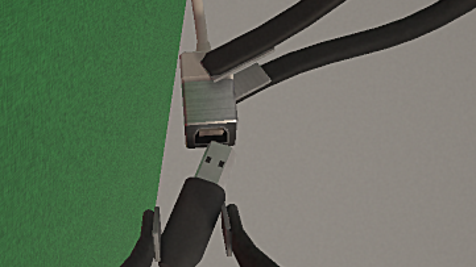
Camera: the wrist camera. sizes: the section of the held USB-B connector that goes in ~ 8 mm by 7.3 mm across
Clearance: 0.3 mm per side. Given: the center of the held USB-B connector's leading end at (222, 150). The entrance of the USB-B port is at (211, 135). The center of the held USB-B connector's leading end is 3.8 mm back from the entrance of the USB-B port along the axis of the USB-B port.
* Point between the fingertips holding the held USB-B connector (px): (190, 217)
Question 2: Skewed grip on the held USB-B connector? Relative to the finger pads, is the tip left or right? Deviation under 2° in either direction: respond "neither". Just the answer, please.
Right
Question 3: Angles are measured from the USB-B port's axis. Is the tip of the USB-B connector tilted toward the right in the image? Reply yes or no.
yes
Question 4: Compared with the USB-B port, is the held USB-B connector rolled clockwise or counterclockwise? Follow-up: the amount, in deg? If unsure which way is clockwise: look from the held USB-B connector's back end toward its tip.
0°
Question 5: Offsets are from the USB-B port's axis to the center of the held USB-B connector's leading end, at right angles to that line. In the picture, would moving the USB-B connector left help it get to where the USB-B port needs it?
Yes
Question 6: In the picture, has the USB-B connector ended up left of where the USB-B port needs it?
No
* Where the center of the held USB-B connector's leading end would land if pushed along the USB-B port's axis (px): (221, 137)
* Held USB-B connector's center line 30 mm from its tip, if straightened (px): (232, 257)
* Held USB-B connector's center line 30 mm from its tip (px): (180, 250)
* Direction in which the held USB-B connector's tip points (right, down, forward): [0.37, -0.85, 0.37]
